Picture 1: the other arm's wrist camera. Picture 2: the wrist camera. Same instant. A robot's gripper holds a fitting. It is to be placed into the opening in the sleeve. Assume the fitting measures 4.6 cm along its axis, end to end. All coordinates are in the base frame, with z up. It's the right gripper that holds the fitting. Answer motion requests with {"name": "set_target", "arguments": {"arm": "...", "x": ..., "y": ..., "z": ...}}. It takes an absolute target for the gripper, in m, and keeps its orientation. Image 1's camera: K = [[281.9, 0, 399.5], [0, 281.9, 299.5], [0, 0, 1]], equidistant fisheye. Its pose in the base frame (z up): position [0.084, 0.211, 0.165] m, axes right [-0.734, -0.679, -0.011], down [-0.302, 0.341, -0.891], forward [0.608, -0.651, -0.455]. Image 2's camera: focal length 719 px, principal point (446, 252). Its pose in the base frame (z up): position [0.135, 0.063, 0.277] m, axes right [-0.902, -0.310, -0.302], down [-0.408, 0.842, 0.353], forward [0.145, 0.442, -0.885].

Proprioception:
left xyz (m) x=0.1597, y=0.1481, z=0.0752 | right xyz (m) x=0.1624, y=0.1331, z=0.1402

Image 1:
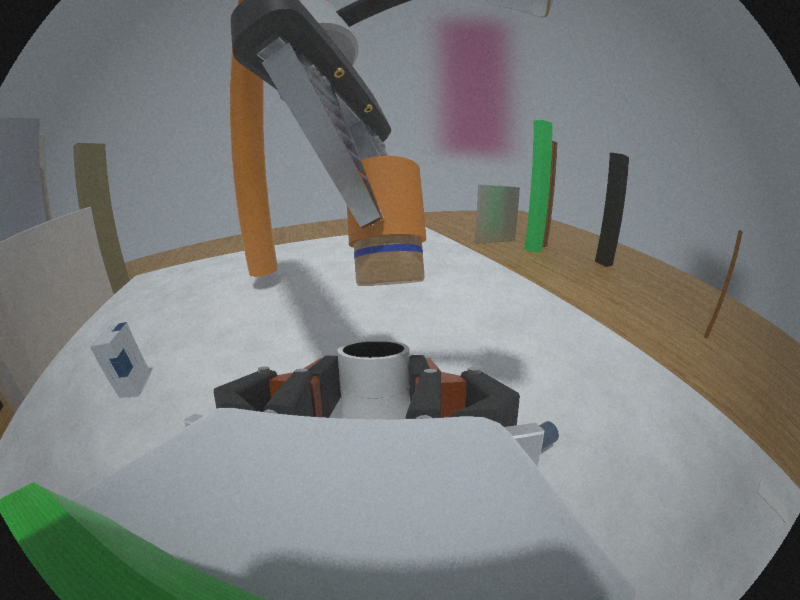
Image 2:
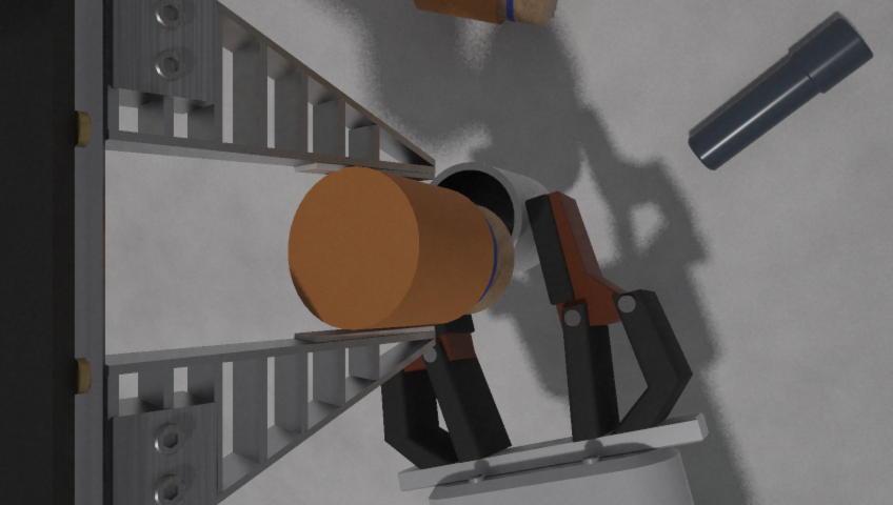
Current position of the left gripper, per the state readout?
x=0.1597, y=0.1481, z=0.0752
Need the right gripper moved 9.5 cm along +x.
{"name": "set_target", "arguments": {"arm": "right", "x": 0.2574, "y": 0.1331, "z": 0.1402}}
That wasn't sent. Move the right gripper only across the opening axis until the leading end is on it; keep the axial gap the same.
{"name": "set_target", "arguments": {"arm": "right", "x": 0.1781, "y": 0.1294, "z": 0.1349}}
